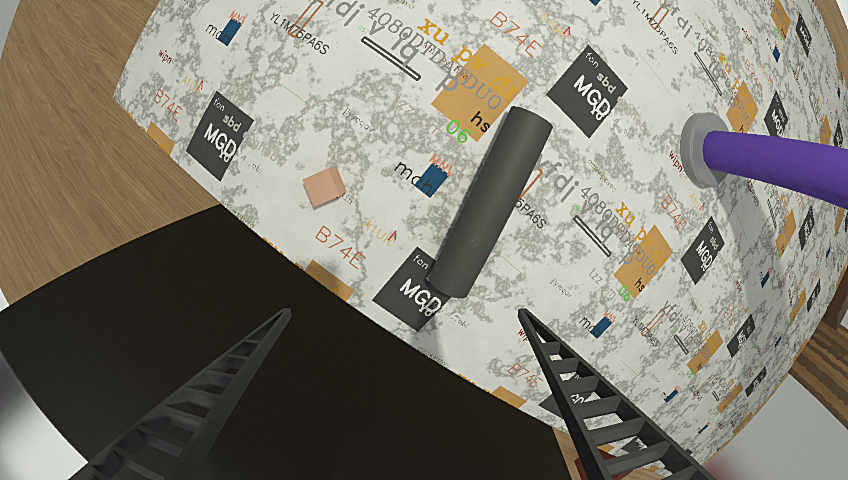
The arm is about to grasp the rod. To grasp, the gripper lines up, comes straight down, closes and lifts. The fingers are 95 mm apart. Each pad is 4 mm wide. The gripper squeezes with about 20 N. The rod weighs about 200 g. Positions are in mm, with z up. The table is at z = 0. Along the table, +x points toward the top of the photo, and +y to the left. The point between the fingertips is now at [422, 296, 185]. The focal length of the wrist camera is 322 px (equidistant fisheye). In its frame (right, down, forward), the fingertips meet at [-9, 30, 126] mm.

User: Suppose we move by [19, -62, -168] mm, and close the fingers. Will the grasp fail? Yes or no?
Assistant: No

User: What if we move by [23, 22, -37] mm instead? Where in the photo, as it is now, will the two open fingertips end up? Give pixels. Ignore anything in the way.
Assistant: [274, 235] and [459, 233]
